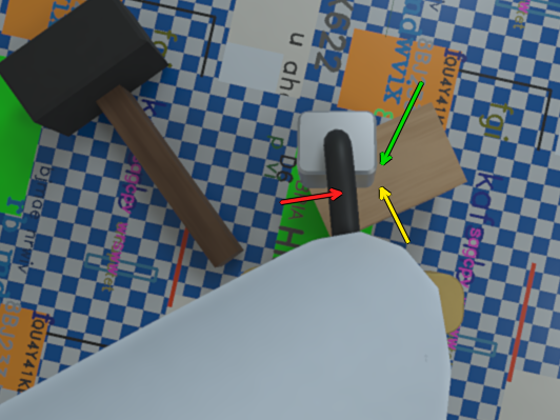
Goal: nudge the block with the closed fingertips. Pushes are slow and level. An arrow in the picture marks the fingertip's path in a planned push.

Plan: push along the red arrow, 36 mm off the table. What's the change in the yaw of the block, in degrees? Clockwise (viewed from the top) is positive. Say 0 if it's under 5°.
0
